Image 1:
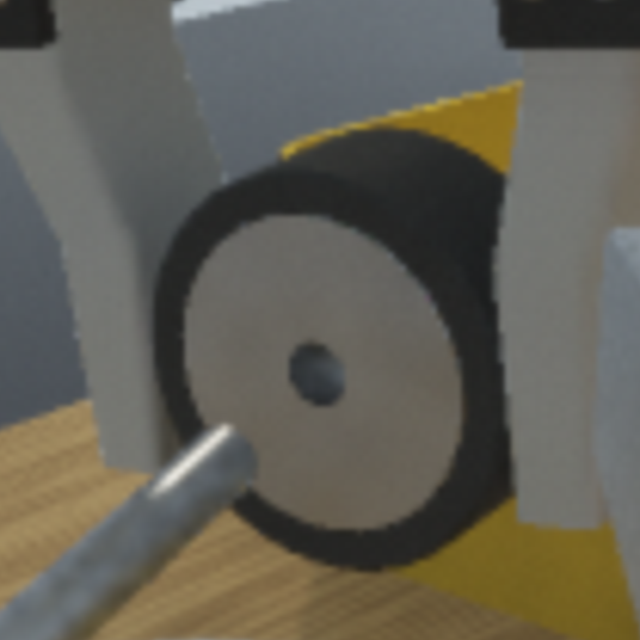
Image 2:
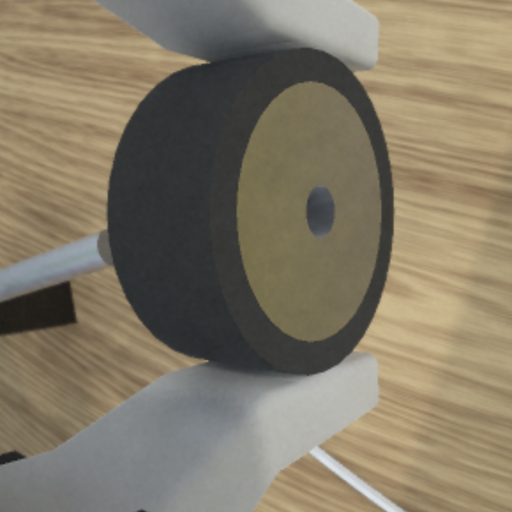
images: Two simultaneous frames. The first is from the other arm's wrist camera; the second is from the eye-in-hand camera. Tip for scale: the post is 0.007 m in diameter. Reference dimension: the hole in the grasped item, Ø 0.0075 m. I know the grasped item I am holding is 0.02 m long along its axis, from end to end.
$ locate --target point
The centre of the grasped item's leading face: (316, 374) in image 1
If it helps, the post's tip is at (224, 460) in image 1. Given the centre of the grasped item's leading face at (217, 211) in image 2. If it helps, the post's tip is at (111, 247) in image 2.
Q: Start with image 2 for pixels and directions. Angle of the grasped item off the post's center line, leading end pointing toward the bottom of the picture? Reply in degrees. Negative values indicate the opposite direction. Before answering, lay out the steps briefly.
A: Leading end at (217, 211)
20 mm back along its center line: (319, 211)
If it were straight, that would be at (318, 180)
The difference has a component of 30.4 px toward the bottom of the picture
At about 6.95 px/mm, that's 30.4 / 6.95 = 4.4 mm
Its rear end leans asin(4.4 / 20) = 13° that way, so its leading end points toward the top of the picture
=> -13
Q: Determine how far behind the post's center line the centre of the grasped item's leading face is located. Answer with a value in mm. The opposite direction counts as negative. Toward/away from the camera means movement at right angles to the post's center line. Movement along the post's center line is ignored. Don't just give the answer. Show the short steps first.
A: Image 2: leading end at (217, 211), post at (111, 247)
Image 1: leading end at (316, 374), post at (224, 460)
Let g be the gap along the axis, d the offset away from image 2's camera, and s the offset downward in image 2
s ≈ -0.2 mm
In image 2 it looks 18.1 mm out along the axis: 0.65 g + 0.76 d = 18.1
In image 1 it looks 13.9 mm out along the axis: 0.5 g - 0.67 d + 0.55 s = 13.9
Solving: g = 27.9 mm, d = -0.1 mm
=> -0.1
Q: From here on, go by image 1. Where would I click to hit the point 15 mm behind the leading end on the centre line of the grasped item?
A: (386, 333)
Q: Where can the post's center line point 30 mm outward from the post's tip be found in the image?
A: (324, 369)
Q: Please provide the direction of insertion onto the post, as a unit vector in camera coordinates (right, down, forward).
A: [-0.38, 0.19, -0.91]
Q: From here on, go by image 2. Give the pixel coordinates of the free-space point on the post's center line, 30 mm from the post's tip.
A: (226, 209)
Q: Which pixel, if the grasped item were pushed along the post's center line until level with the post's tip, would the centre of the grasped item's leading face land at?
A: (111, 246)
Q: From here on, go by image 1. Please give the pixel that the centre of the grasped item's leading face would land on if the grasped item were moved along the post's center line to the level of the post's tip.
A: (223, 460)
